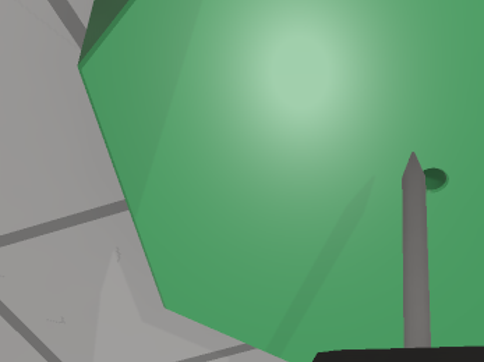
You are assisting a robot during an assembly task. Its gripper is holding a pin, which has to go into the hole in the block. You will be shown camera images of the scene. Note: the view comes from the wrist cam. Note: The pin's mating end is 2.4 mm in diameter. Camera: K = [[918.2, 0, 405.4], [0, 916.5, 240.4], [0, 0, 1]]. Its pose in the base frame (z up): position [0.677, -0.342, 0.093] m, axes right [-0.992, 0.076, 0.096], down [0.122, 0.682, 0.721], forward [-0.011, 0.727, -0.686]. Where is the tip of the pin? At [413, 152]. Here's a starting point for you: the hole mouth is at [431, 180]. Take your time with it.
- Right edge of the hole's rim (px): [446, 178]
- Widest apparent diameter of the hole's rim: 30 px
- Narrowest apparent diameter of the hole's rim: 21 px
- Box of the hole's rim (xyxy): [417, 169, 446, 191]
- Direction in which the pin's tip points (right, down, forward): [-0.01, -0.77, 0.63]
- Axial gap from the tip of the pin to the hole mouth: 6.6 mm
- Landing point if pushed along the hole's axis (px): [407, 113]
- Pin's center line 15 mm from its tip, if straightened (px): [429, 256]
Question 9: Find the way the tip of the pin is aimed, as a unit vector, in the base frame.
[-0.09, -0.07, -0.99]
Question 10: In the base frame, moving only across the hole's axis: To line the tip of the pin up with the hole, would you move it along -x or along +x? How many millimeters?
2.2 mm -x
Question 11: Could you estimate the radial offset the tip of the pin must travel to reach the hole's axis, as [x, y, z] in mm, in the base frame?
[-2.2, 10.6, 0.0]
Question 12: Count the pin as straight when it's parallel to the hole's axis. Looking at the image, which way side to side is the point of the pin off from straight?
Right
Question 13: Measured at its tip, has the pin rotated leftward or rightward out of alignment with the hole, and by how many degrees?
Rightward, 5°
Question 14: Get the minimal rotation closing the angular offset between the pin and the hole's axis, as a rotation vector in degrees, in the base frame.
[4, -5, 0]
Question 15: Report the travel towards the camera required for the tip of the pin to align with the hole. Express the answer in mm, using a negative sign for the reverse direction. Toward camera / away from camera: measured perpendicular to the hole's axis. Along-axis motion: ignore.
-10.7
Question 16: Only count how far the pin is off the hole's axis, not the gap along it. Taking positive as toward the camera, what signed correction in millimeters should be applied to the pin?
-10.7 mm
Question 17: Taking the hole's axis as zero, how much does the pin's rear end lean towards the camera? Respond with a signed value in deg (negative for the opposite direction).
-4
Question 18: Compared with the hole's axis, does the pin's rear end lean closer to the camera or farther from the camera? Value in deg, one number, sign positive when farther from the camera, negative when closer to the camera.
4
